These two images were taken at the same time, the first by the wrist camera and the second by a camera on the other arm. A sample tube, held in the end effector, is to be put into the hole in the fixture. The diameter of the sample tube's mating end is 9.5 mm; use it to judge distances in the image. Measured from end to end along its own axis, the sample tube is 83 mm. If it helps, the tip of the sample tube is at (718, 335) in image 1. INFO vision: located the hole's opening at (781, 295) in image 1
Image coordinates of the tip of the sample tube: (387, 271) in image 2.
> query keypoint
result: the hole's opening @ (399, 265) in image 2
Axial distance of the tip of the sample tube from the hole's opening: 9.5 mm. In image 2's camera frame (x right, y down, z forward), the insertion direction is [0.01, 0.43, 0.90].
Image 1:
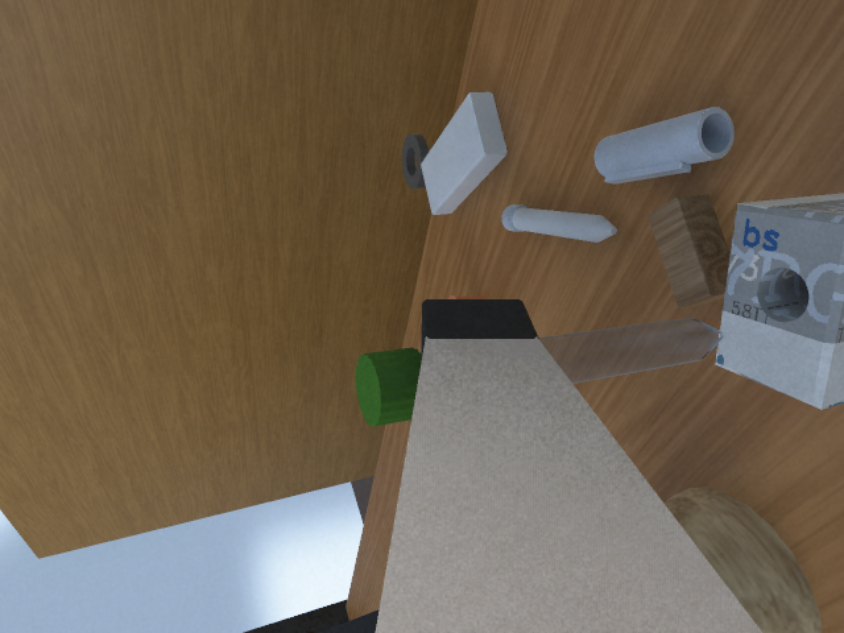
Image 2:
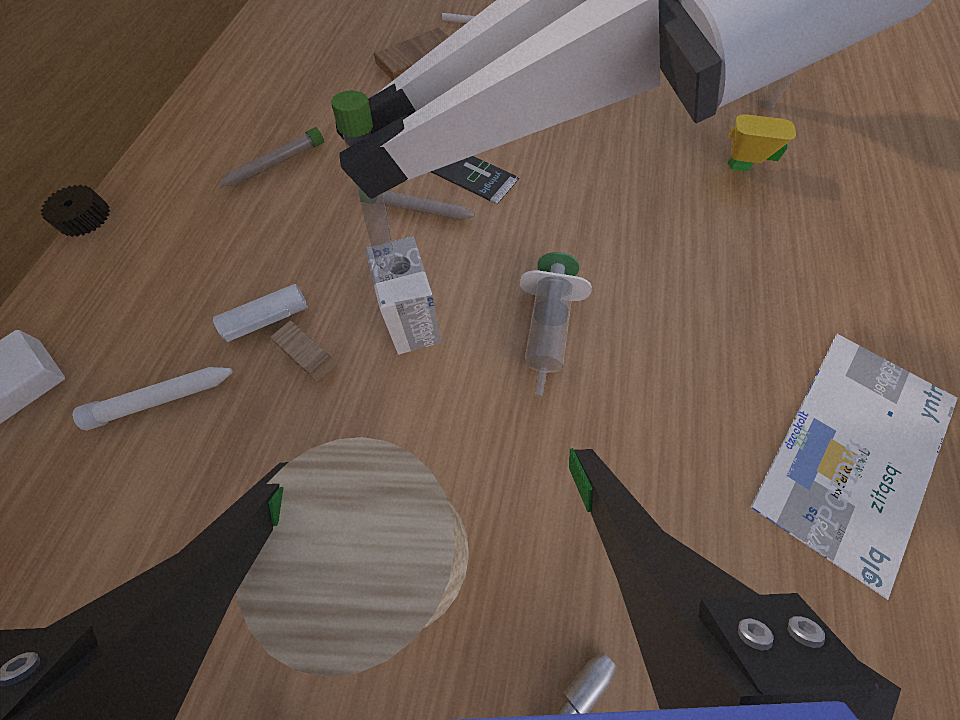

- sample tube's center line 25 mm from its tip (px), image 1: (634, 348)
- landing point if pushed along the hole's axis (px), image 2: (391, 283)
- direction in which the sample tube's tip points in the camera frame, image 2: [-0.03, 0.50, 0.86]
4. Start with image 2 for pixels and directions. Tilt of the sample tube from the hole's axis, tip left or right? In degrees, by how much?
4 degrees left
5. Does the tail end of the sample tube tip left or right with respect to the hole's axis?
right
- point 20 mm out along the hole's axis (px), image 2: (392, 239)
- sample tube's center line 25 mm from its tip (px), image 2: (379, 233)
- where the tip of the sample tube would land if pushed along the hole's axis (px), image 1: (749, 329)
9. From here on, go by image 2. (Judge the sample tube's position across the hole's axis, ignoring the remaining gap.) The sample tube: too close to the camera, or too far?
Too close
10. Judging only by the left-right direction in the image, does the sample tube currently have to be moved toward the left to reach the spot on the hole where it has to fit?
No
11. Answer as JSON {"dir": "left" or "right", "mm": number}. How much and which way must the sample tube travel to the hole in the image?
{"dir": "right", "mm": 6}
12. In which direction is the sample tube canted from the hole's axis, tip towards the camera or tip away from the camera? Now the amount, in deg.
4 degrees towards
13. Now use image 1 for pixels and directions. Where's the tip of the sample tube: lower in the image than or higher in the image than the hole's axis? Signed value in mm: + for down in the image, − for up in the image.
6
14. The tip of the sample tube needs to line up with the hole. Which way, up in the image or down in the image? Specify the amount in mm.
6 mm up
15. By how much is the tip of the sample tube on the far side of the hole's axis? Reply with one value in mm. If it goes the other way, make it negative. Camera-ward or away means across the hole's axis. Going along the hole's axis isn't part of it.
10
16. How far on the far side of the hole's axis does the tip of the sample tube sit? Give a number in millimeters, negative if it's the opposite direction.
10
